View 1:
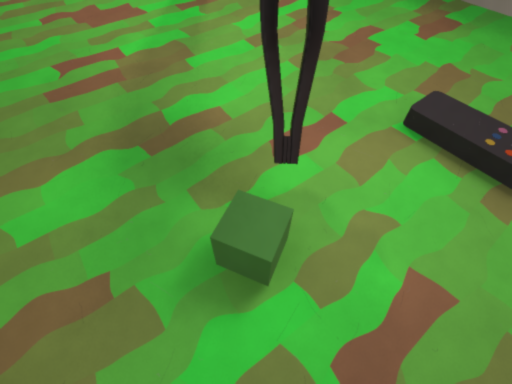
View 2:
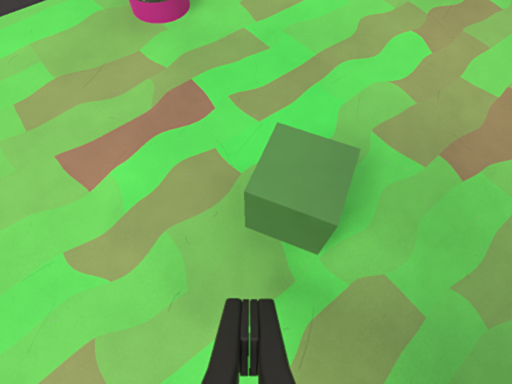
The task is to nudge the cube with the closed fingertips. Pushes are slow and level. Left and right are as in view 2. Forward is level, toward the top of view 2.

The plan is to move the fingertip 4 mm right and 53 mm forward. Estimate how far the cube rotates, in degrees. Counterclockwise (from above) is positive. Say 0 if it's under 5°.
-29
